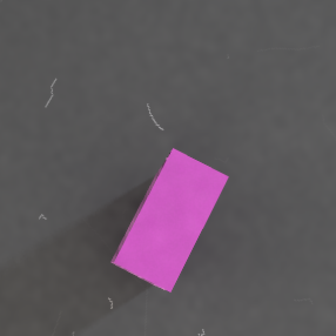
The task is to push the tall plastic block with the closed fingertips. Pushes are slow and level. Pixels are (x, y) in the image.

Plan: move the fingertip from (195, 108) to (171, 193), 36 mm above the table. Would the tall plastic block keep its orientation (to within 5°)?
Yes.
